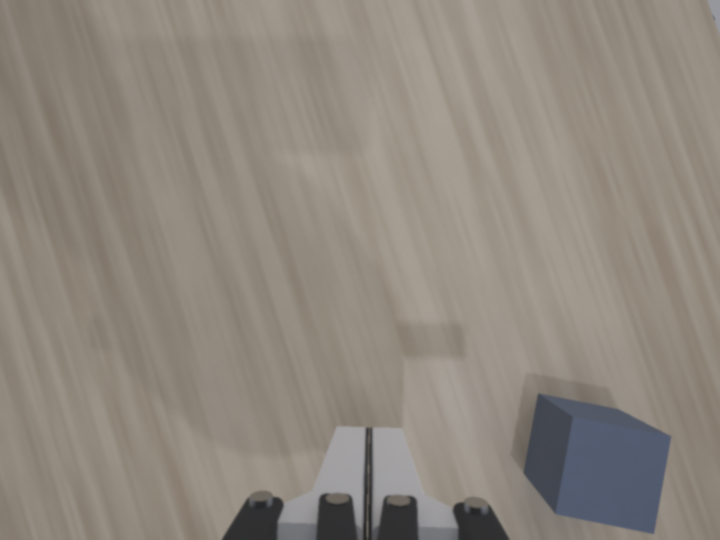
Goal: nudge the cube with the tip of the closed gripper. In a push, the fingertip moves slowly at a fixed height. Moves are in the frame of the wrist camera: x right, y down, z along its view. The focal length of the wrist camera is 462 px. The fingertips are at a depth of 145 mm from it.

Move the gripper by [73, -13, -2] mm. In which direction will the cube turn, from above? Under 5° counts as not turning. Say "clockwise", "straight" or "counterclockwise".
clockwise

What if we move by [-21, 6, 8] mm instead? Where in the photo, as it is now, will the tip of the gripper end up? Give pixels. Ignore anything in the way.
[304, 464]

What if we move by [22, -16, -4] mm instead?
[440, 410]
